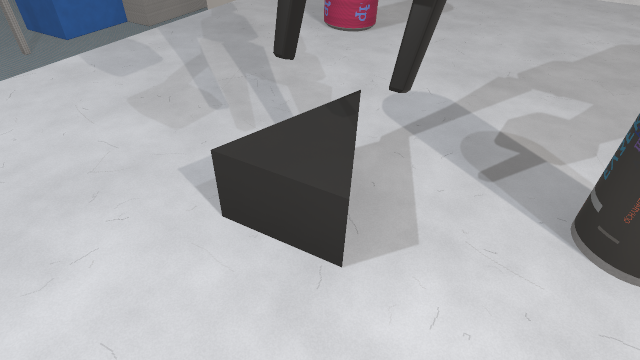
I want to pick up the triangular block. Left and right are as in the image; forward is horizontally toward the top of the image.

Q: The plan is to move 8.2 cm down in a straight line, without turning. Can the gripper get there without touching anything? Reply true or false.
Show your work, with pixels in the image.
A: Path of the gripper's tip: (336, 73) to (329, 199)
Height above the table: 7.1 cm to -1.0 cm
After 7.0 cm, a finger hits the table at (294, 165).
Answer: false
